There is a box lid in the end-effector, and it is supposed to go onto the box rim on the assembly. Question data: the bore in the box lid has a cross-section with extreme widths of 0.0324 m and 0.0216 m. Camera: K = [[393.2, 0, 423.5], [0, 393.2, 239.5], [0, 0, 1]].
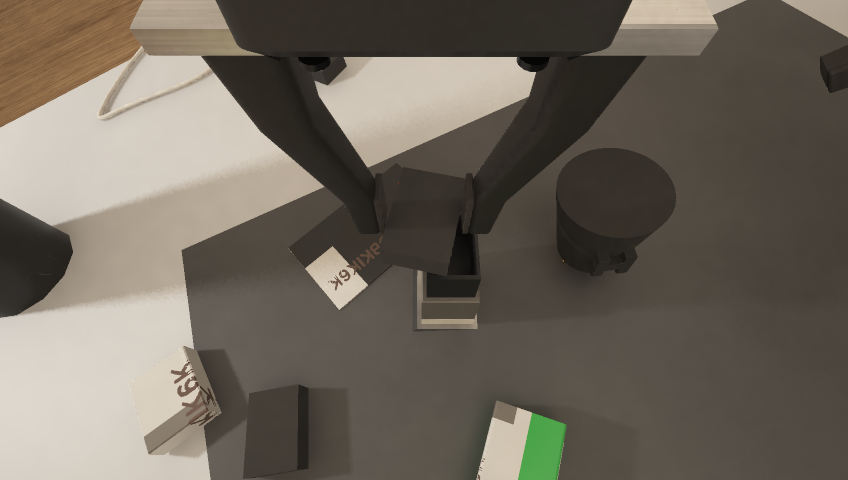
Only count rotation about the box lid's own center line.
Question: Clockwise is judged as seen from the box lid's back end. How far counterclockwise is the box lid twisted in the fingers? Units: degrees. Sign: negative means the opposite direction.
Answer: -12.7

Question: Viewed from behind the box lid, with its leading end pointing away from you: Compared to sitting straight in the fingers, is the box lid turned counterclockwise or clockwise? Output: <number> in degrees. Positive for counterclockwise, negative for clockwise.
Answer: -12.7

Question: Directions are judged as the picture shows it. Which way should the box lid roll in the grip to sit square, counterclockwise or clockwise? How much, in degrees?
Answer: counterclockwise, 12.7°

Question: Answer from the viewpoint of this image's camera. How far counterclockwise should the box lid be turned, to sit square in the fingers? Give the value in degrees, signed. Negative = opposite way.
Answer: 12.7
